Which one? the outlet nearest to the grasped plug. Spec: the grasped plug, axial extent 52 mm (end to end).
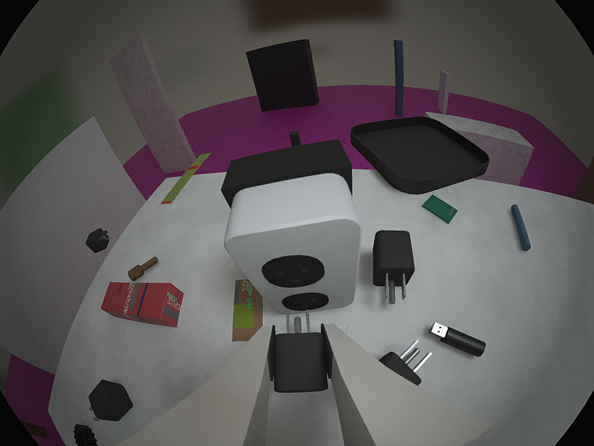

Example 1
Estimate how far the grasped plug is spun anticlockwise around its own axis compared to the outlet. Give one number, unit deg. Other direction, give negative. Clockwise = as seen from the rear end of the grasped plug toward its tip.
-10
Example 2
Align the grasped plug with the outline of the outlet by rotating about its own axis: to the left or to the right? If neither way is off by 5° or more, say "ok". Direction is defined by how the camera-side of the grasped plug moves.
Left
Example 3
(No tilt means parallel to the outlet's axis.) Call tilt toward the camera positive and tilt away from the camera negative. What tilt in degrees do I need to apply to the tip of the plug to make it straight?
+5°
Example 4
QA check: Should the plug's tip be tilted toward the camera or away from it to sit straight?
The tip should be tilted 5° toward the camera.
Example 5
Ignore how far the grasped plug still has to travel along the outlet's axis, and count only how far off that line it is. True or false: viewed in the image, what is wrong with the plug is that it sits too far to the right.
False
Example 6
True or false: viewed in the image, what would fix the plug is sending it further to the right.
True
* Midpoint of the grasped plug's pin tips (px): (297, 314)
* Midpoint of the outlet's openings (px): (305, 302)
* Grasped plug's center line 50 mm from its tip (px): (300, 388)
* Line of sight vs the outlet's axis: 69°
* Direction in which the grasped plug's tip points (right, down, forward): [-0.04, -0.67, 0.74]
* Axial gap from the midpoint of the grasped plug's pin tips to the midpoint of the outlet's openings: 7 mm
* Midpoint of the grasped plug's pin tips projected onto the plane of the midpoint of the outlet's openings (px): (296, 304)
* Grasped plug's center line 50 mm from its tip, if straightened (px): (302, 388)
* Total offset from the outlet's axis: 7 mm
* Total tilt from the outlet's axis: 5°
